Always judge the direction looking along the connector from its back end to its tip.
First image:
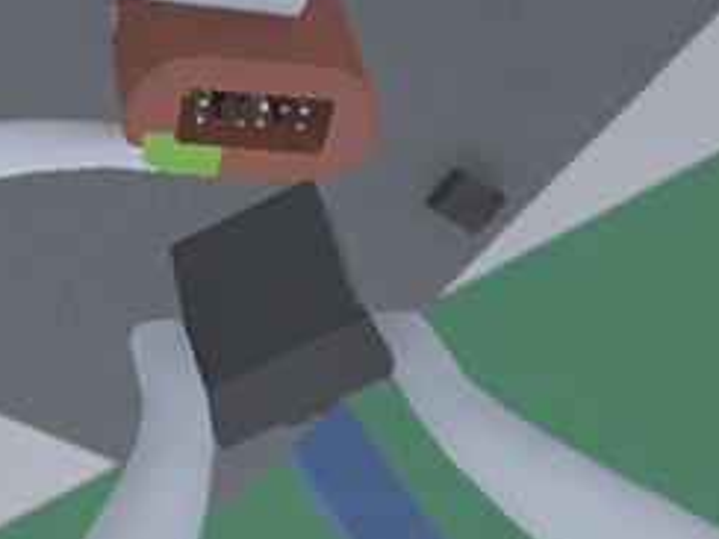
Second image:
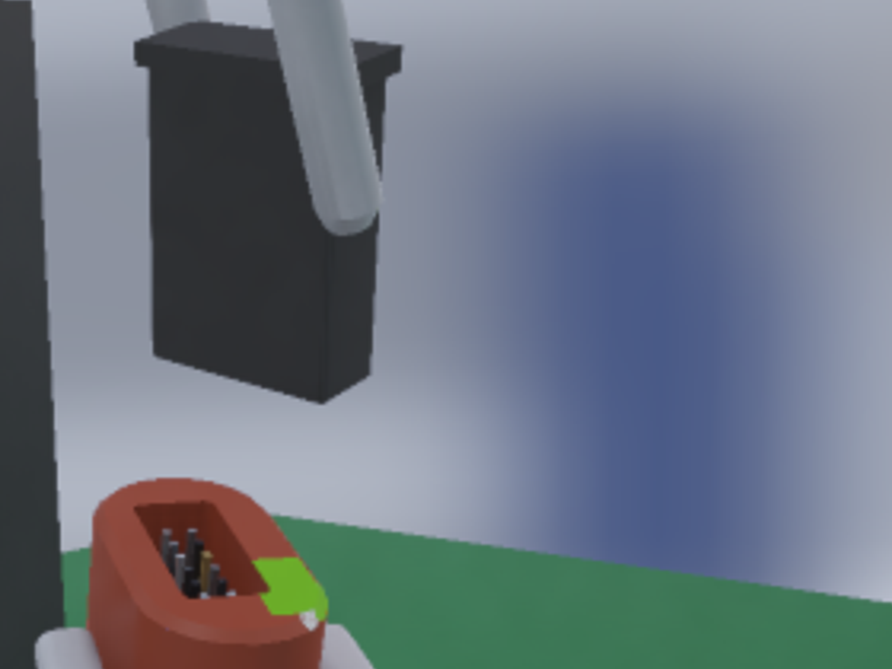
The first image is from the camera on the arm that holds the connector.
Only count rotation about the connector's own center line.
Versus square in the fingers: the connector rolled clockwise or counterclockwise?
counterclockwise

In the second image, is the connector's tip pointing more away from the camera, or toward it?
away

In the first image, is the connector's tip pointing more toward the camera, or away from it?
away
